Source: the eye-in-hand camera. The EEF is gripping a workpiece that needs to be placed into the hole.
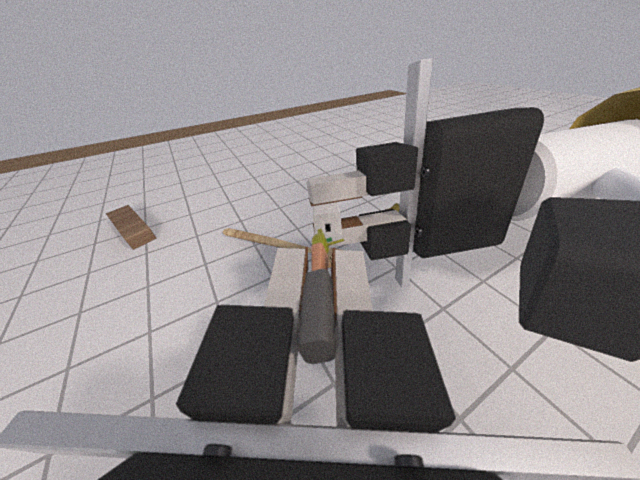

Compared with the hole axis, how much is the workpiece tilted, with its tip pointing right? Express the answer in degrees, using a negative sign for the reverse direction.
+2.0

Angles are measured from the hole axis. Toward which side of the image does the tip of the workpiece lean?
Right

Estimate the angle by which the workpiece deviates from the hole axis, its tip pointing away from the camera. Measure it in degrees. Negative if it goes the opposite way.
+0.6

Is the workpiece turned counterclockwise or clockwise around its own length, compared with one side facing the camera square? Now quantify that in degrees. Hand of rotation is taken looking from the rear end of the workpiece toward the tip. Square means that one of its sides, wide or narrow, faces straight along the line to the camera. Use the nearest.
Unclear from this view: somewhere between 3.0° clockwise and 31.0° counterclockwise. I'd look again from closer, or from another side.

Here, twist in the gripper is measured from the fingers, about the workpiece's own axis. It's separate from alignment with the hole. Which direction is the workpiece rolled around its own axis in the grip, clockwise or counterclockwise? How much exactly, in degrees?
Hard to tell from this view: probably between 4.0° counterclockwise and 38.0° counterclockwise. I'd look again from closer, or from another side.

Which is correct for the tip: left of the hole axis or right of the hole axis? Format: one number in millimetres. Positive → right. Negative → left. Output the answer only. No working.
-3.6

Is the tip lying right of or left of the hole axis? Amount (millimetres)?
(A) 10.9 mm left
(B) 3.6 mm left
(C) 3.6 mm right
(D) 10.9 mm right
B

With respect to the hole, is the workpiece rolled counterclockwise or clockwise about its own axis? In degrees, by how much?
Hard to tell from this view: somewhere between 13.0° clockwise and 21.0° counterclockwise. A closer look or another angle would help.

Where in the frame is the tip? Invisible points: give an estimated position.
(320, 231)

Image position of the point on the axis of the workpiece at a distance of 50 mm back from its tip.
(318, 307)

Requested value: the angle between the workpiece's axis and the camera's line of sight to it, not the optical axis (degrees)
26.7°

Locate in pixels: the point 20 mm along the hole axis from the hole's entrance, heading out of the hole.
(330, 248)

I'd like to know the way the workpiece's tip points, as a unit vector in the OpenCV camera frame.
[0.04, -0.51, 0.86]

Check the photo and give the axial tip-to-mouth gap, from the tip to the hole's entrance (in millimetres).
4.1 mm

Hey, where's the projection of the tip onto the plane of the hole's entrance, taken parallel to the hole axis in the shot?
(320, 228)
